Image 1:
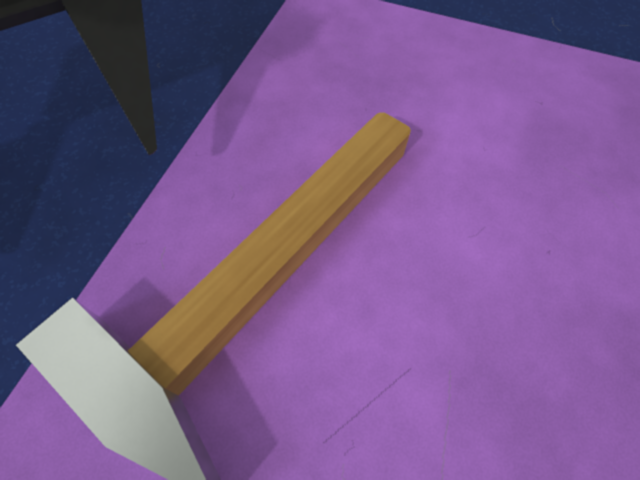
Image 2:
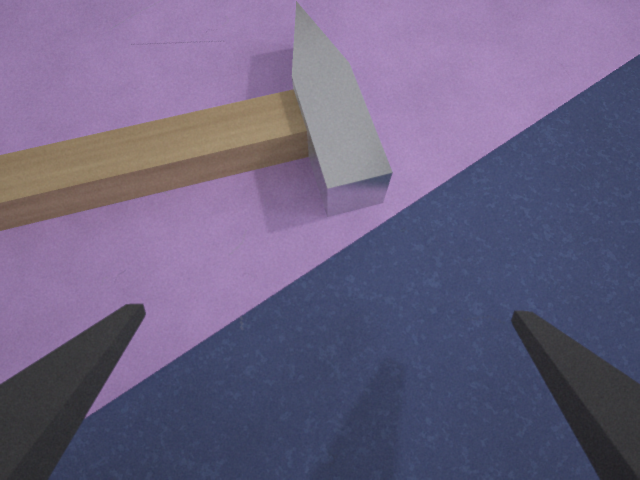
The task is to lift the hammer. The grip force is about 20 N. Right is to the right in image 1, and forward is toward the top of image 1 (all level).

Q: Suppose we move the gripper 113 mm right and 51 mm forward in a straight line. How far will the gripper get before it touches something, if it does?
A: All the way
